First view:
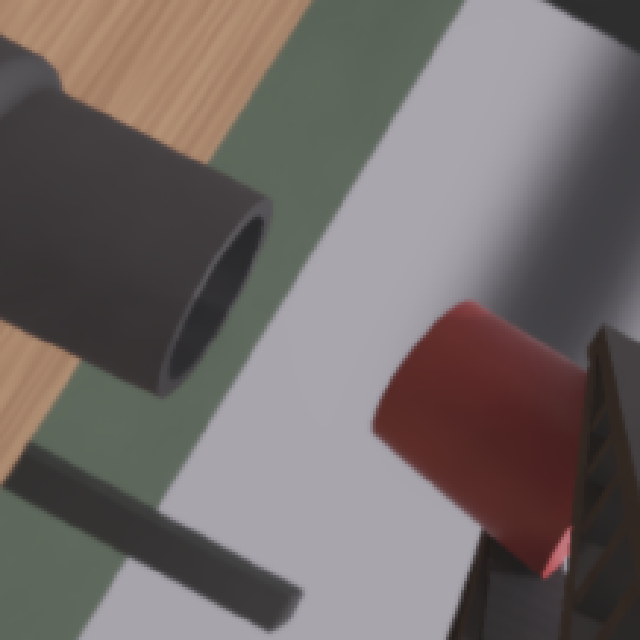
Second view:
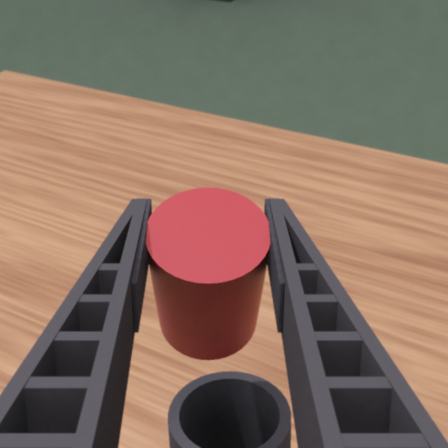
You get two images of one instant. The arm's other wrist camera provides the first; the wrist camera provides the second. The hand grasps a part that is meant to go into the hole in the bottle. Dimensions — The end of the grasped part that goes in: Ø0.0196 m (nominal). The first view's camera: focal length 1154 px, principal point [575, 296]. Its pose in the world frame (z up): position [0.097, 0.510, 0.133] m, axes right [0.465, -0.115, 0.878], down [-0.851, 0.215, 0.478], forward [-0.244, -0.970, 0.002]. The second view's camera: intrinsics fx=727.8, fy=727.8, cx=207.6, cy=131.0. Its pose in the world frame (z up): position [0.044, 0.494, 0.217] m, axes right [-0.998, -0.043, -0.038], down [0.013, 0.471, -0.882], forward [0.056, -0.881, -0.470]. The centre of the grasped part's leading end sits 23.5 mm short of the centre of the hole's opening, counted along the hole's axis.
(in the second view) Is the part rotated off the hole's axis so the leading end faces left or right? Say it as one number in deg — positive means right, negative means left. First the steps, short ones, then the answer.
Leading end at [208, 316]
20 mm back along its center line: [208, 246]
If it were straight, that would be at [204, 223]
The difference has a component of 3.4 px right
At about 5.82 px/mm, that's 3.4 / 5.82 = 0.6 mm
Its tail end leans asin(0.6 / 20) = 2° that way, so its leading end points left
Answer: -2
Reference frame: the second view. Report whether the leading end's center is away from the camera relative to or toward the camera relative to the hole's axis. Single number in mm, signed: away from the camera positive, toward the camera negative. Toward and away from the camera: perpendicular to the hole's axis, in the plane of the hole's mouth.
0.2
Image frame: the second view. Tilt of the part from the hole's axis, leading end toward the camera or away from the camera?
Away
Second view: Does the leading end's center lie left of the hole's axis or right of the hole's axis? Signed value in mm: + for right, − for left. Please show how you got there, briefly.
Leading end at [208, 316], hole at [229, 414]
Gap along the axis ≈ 23.5 mm
Pushed straight in, it lands at [212, 413]
Its miss has a component of 17.2 px left
Scale that way ≈ 5.03 px/mm
Offset = 17.2 / 5.03 = 3.4 mm
Answer: -3.4
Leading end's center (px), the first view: [425, 369]
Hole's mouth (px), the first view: [217, 297]
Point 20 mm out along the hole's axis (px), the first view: [383, 380]
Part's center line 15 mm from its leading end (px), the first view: [535, 448]
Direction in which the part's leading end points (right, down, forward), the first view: [-0.81, -0.55, 0.20]
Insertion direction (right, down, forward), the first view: [-0.88, -0.46, -0.09]
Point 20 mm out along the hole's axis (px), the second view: [226, 332]
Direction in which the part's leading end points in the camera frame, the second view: [0.00, 0.76, 0.65]
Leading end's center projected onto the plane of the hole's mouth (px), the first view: [230, 270]
